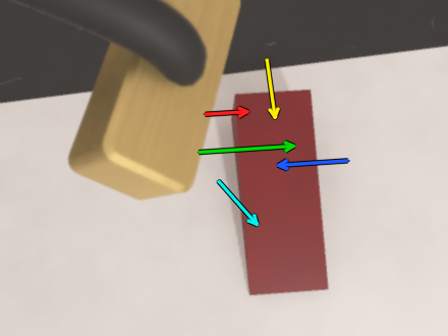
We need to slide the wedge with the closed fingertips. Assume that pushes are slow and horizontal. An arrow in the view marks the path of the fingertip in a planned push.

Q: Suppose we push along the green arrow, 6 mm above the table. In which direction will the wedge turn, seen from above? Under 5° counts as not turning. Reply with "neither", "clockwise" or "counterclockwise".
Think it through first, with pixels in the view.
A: The push goes from [199, 152] to [293, 146].
In the view, it goes mostly right.
The center of mass is at [275, 168].
The push's line passes above the center of mass.
Pushing right, above the center of mass, turns it clockwise.
Answer: clockwise
